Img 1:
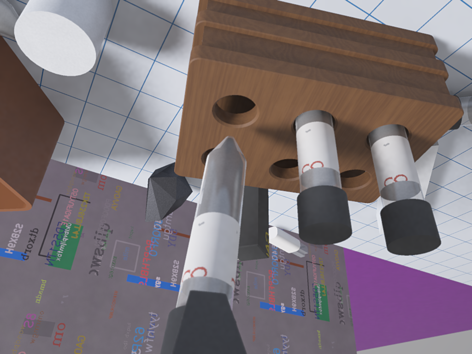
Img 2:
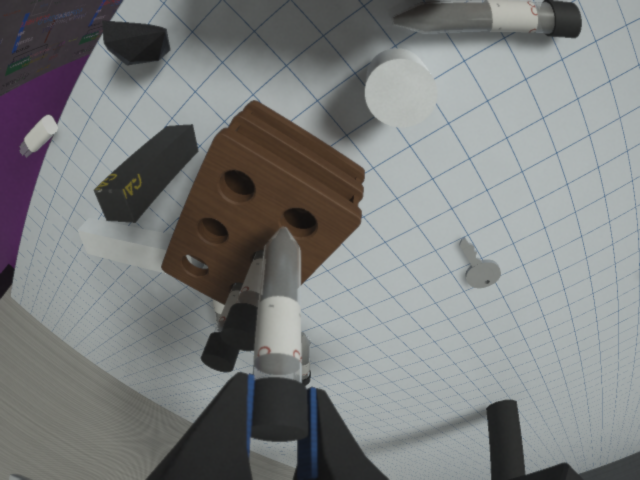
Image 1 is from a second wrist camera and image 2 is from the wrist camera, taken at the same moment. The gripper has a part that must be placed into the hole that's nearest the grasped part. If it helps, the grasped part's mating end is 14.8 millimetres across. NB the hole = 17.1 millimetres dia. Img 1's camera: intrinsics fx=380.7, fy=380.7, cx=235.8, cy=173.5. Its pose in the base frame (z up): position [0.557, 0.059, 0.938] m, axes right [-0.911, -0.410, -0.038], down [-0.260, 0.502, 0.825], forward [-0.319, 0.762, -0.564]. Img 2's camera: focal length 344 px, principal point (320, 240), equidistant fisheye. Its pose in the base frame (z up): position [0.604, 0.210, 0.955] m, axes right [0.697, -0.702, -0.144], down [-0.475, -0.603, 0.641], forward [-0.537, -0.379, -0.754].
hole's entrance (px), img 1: (235, 112)
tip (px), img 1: (230, 139)
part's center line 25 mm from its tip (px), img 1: (223, 185)
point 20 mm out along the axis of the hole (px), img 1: (233, 152)
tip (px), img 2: (283, 229)
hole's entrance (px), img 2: (297, 224)
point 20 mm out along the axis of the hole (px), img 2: (288, 253)
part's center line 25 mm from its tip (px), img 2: (281, 271)
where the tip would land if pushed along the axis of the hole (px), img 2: (288, 216)
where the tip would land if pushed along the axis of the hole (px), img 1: (231, 121)

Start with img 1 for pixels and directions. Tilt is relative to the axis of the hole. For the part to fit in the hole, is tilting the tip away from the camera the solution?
No

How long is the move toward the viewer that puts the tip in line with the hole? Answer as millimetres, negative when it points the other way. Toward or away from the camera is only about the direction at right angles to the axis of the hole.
6

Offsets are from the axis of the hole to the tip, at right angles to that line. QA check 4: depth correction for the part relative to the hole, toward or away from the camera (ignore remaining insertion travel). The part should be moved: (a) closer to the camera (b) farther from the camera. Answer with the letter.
a

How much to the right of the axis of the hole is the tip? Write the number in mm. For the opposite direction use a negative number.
-2

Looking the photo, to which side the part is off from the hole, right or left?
Left

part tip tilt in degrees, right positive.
3

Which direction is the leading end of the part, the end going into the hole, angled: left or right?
right

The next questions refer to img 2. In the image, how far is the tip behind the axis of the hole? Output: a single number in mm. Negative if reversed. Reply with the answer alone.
-2

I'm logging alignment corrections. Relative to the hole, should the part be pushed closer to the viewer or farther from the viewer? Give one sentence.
It should be pushed farther from the viewer.
